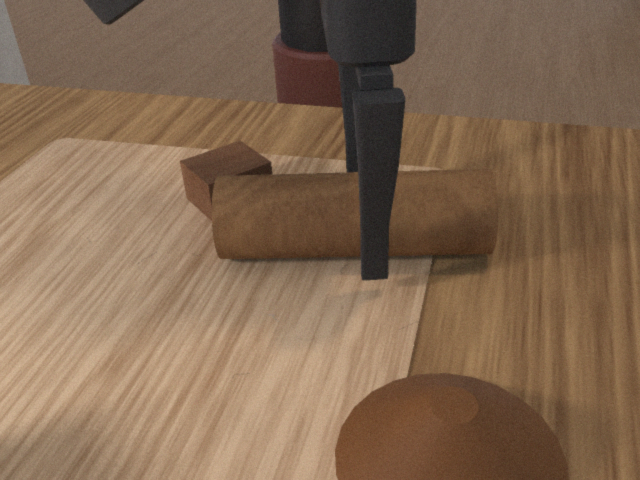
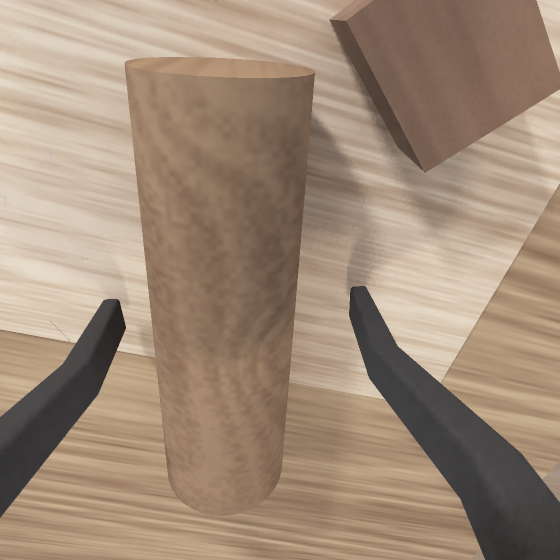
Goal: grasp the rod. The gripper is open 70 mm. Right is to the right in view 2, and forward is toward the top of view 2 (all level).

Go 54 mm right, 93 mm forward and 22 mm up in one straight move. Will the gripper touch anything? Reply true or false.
true
